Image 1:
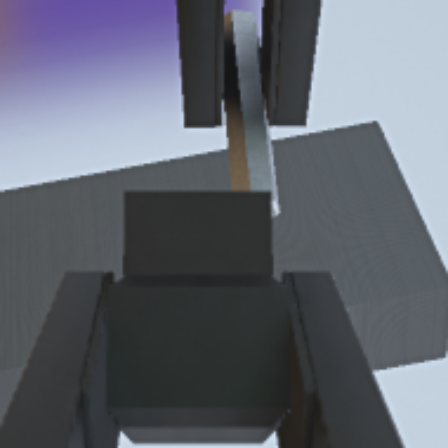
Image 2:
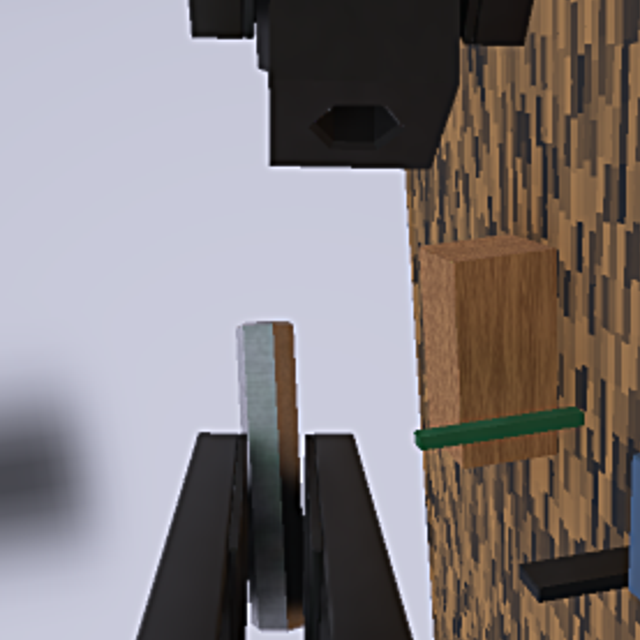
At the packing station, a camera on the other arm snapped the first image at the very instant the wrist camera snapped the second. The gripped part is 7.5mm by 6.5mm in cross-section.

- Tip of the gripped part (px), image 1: (257, 213)
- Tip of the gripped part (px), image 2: (264, 323)
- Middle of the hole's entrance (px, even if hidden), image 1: (198, 214)
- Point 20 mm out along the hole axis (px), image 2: (356, 326)
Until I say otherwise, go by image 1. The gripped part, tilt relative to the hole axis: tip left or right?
Right
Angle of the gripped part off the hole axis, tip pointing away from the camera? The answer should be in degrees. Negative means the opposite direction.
-13
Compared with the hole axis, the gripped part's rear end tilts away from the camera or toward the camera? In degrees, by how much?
13 deg away
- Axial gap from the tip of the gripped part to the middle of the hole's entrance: 10.6 mm
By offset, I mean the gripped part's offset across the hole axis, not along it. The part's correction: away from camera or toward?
Toward the camera.
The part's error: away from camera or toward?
Away from the camera.
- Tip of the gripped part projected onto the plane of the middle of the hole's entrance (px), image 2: (265, 242)
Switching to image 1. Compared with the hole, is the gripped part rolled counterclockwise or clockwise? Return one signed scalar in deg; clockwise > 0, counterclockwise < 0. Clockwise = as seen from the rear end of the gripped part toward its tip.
-14
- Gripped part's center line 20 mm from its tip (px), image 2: (272, 482)
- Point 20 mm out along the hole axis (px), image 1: (198, 67)
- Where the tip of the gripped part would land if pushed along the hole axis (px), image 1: (257, 279)
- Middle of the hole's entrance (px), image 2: (356, 128)
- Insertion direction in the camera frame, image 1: [0.00, 0.98, -0.22]
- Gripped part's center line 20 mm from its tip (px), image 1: (246, 109)
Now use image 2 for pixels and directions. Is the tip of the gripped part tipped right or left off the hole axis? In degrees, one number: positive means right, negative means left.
-3
